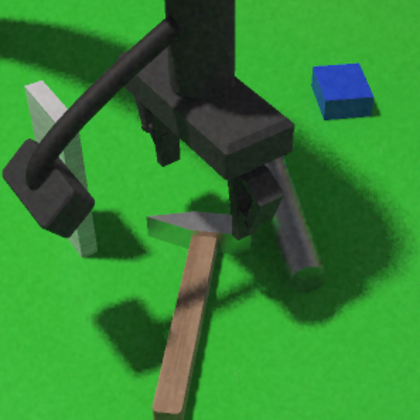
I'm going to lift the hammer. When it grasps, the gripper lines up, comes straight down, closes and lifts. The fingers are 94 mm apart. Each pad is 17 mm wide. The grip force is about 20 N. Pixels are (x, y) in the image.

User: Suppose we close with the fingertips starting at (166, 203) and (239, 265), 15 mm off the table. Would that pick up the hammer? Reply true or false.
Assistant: true
